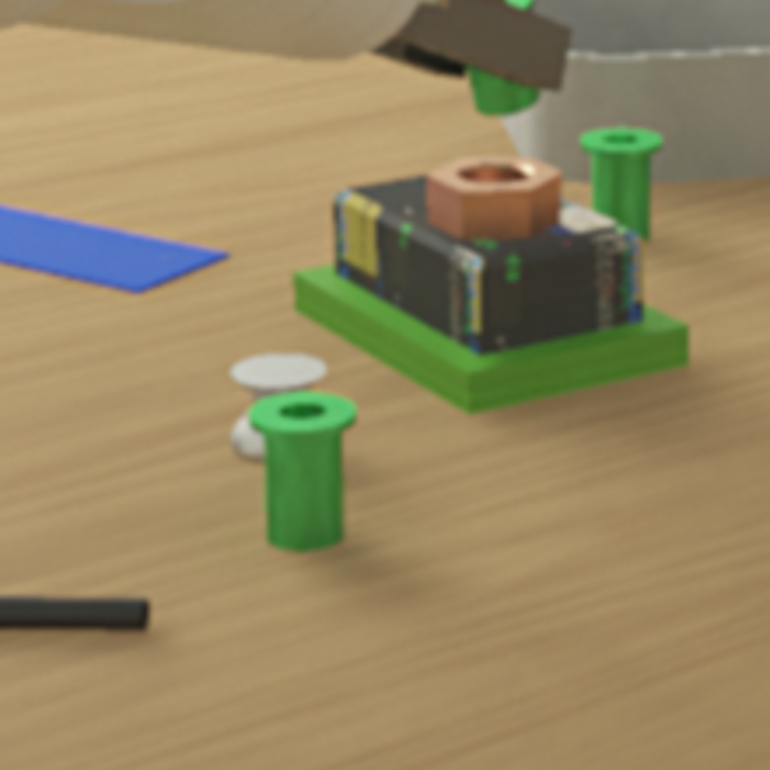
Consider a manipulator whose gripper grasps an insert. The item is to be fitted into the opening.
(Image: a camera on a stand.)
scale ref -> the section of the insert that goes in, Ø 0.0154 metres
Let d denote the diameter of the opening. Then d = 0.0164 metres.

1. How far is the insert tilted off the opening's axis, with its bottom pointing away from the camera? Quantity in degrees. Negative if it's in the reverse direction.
14
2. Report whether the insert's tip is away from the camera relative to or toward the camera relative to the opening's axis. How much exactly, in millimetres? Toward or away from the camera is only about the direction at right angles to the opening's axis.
Unclear from this view: probably between 3.0 mm toward and 9.0 mm away. A closer look or another angle would help.
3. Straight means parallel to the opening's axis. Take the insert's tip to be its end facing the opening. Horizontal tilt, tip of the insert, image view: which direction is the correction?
Left
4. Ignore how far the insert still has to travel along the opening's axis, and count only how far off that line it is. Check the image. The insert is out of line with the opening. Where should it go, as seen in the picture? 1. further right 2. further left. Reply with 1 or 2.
2
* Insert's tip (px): (507, 100)
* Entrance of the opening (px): (494, 173)
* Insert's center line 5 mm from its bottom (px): (503, 81)
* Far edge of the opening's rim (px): (494, 163)
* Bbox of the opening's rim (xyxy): [458, 163, 530, 183]
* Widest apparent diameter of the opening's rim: 72 px
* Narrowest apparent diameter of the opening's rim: 20 px
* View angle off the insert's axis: 62°
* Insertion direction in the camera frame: [0.00, 0.98, 0.20]
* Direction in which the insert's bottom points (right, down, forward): [0.16, 0.89, 0.44]
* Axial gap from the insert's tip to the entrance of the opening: 15.5 mm
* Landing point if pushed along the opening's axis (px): (507, 166)
